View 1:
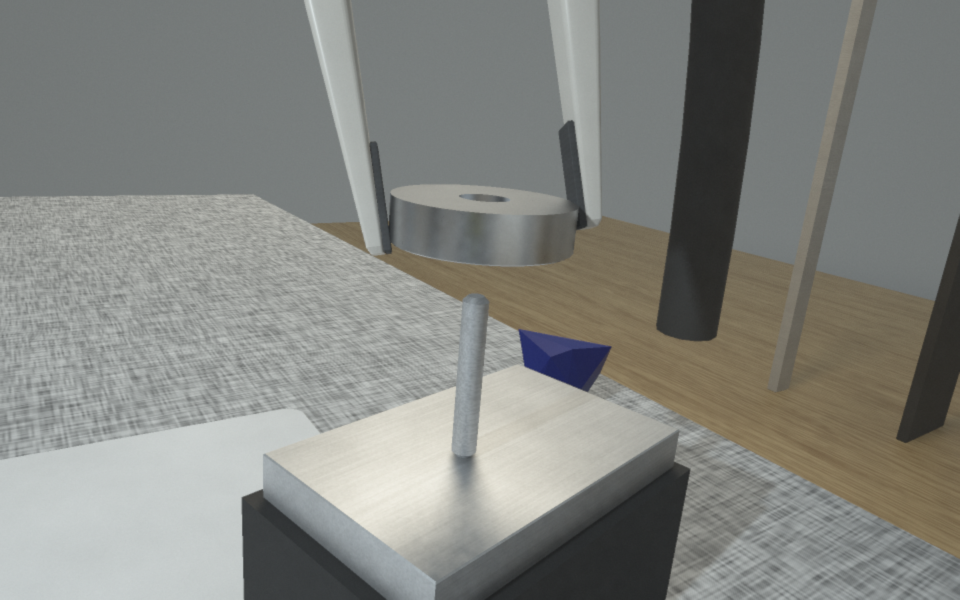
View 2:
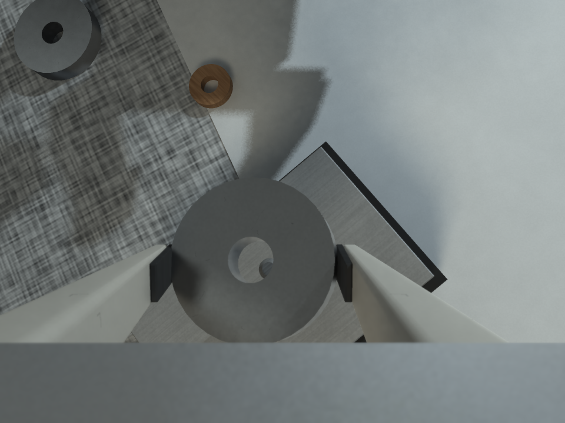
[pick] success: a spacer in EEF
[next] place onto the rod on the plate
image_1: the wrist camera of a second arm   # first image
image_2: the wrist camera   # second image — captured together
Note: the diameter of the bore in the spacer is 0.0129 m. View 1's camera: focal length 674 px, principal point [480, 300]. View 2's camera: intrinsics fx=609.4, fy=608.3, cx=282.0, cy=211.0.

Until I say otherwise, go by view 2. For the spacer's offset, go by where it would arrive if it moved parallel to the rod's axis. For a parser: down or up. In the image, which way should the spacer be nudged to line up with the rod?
down

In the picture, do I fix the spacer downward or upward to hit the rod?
Fix it downward in the picture.
